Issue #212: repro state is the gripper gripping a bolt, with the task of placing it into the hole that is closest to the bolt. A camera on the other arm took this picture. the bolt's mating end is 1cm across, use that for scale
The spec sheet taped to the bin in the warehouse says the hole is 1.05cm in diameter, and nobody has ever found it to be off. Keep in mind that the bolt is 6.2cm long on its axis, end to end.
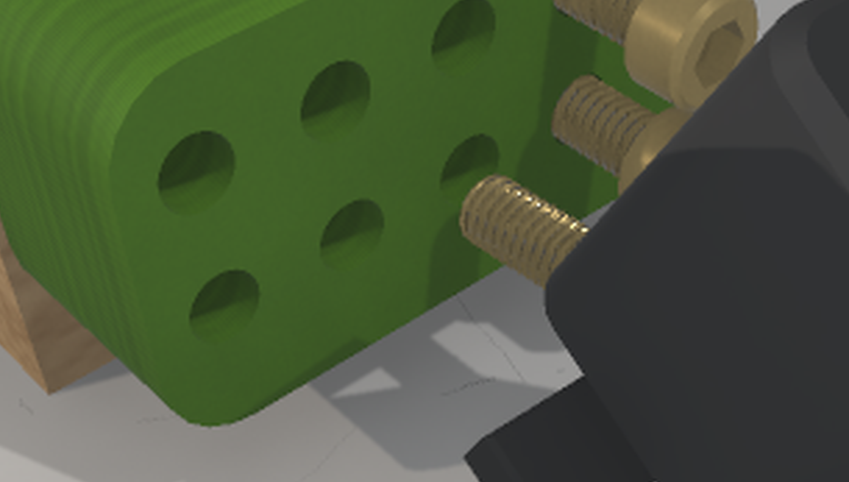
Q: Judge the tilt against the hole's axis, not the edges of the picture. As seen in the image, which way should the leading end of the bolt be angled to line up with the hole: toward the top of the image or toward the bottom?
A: top
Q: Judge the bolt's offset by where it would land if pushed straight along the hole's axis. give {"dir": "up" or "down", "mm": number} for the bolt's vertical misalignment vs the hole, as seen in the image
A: {"dir": "down", "mm": 2.8}
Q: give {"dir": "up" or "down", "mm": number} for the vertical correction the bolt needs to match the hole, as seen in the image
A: {"dir": "up", "mm": 2.8}
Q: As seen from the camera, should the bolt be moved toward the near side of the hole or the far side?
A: near
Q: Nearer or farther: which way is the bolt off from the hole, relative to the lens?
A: Farther
